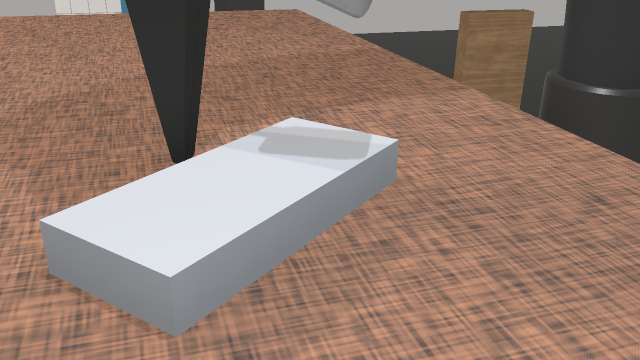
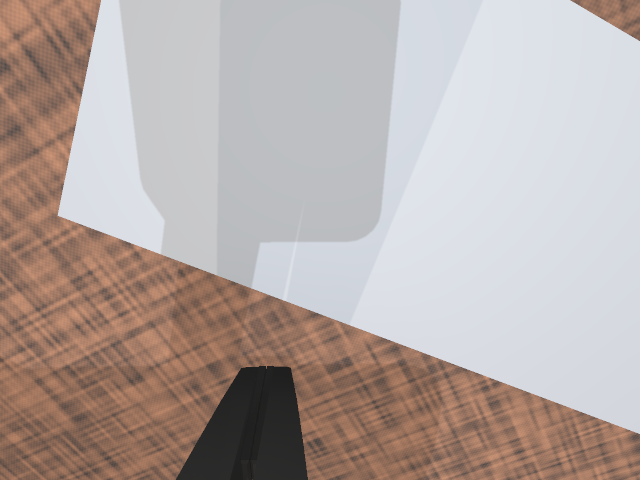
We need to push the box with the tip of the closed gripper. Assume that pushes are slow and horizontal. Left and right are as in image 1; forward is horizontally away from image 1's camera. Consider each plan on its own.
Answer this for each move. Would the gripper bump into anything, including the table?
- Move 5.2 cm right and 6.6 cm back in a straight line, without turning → Yes.
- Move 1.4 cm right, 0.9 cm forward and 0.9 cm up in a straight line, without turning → No.
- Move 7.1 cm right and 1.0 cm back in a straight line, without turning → Yes.
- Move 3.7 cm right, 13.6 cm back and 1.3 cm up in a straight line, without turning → Yes.
